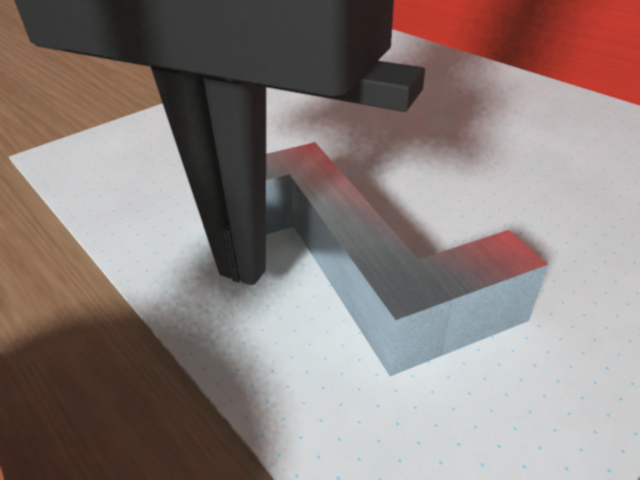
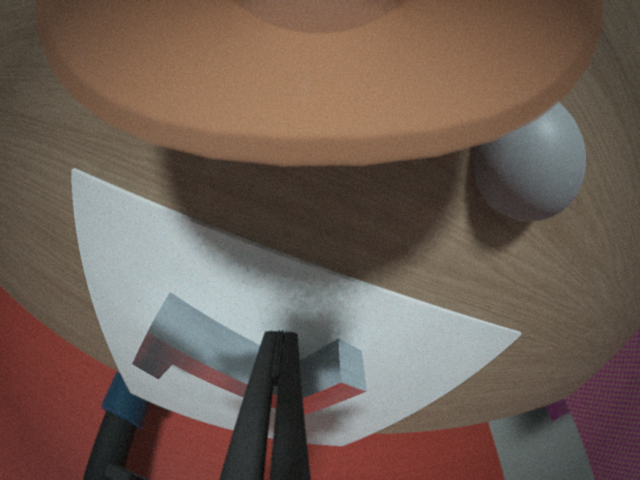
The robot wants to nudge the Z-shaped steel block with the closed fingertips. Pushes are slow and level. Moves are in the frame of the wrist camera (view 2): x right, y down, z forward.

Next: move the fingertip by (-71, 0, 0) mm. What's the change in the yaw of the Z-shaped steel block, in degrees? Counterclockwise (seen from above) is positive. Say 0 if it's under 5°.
15
